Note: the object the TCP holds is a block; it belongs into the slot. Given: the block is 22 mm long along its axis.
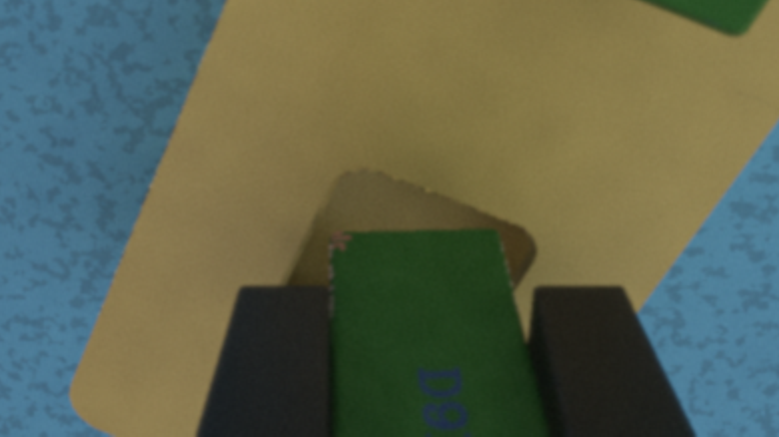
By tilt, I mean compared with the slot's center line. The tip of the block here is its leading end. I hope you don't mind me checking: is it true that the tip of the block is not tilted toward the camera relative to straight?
Yes

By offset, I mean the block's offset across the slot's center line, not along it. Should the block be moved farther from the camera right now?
Yes

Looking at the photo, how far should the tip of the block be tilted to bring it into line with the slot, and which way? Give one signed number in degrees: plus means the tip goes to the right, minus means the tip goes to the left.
7°

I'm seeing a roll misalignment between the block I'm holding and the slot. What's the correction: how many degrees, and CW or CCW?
22° CW

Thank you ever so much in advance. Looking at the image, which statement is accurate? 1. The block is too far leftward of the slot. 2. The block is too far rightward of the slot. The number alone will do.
2

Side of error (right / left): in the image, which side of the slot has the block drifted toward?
Right
